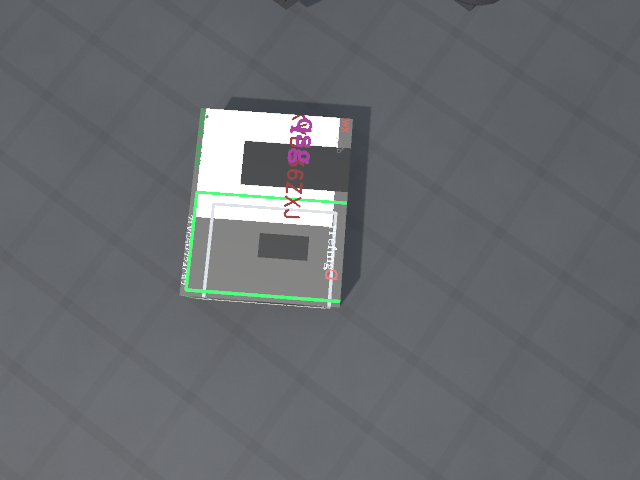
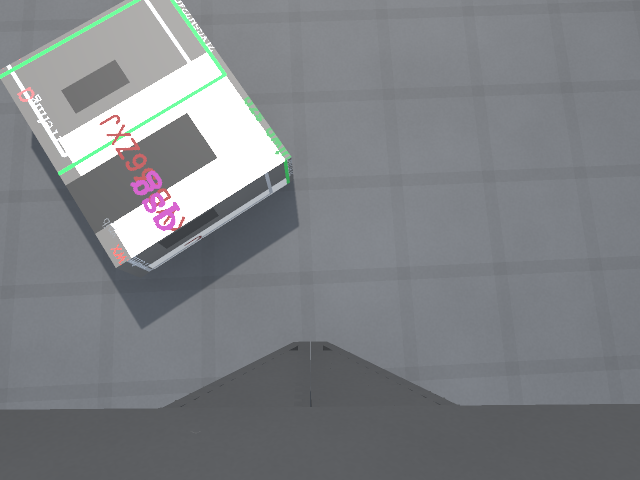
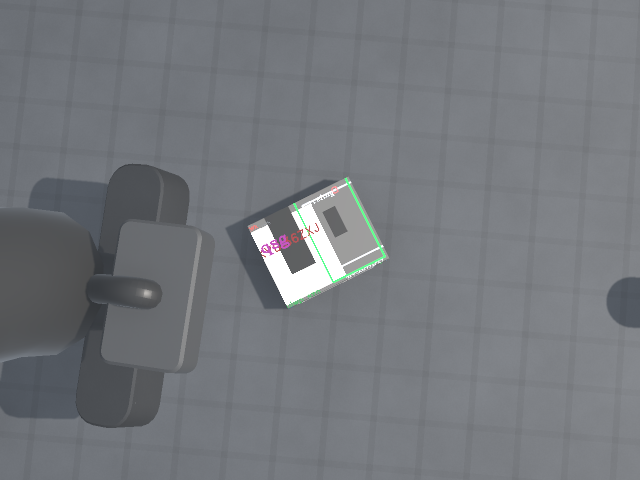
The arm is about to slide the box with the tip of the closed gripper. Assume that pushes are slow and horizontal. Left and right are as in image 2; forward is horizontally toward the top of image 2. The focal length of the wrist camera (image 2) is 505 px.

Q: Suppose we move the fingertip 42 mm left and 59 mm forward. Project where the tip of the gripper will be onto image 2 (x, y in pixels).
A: (168, 161)

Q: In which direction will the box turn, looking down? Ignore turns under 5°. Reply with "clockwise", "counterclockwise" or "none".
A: none
